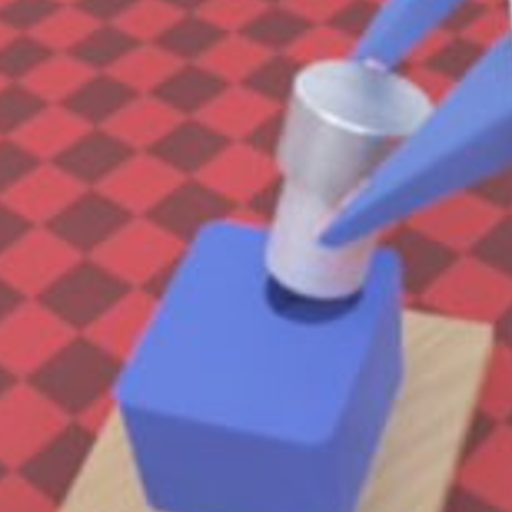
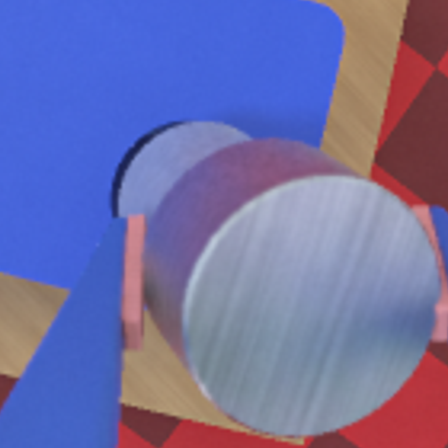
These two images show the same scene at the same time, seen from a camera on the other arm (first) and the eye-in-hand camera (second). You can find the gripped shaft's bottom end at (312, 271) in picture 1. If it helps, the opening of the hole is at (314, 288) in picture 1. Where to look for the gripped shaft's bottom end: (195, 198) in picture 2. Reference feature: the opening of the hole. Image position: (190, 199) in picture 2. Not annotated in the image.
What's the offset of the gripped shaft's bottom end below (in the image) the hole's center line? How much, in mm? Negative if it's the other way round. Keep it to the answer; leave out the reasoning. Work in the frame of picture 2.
0.1

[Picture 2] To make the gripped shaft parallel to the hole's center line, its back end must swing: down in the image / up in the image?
Up

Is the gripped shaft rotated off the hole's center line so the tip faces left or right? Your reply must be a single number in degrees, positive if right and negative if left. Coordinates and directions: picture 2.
-9
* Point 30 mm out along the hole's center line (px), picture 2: (217, 191)
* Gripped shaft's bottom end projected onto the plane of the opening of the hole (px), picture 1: (314, 288)
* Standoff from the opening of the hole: 5.9 mm
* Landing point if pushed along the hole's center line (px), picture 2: (190, 200)
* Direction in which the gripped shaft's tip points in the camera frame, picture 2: [-0.21, -0.23, 0.95]
